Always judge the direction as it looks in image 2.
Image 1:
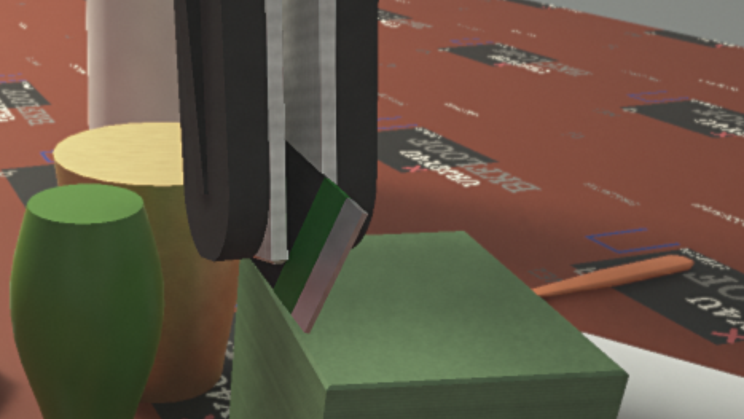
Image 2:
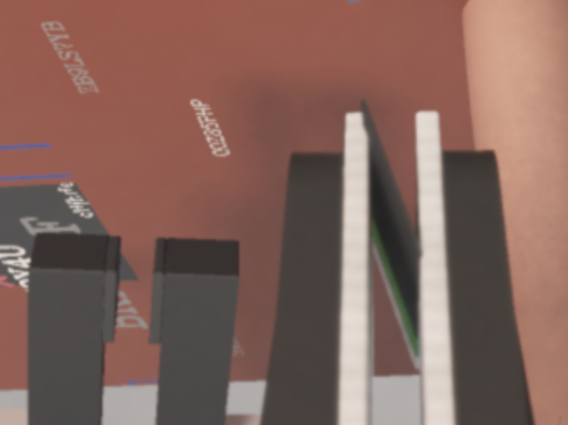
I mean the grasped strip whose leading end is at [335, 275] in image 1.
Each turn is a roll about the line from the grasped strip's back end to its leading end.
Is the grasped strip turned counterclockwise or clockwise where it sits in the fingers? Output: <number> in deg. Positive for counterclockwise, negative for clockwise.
18.5
